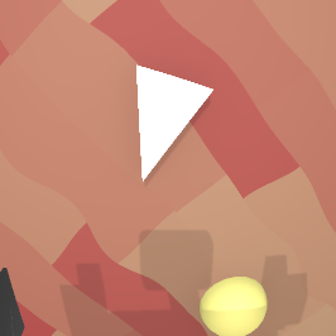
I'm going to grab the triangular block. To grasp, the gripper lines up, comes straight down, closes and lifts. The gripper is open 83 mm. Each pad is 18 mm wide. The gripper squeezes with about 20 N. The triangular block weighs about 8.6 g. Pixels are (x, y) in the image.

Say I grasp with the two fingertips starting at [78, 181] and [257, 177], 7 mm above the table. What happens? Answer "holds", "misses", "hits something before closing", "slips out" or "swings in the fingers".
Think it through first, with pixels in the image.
Way in: clear.
The fingers overlap it by 5 mm from their tips.
Width at the pads: 5 mm
Once gripped, the pads press on it about 20° from head-on.
Weight: about 8.6 g
Center of mass: [163, 111], 27 mm horizontally from the middle of where it's gripped
The pads can hold that.
Answer: holds
